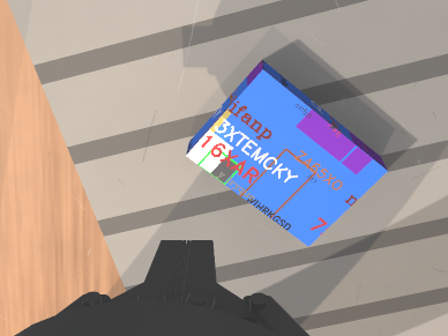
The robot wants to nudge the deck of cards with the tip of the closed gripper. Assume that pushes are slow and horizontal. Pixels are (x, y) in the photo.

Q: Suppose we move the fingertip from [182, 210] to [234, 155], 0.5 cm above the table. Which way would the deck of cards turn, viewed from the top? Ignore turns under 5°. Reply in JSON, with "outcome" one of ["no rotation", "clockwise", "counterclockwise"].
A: {"outcome": "clockwise"}
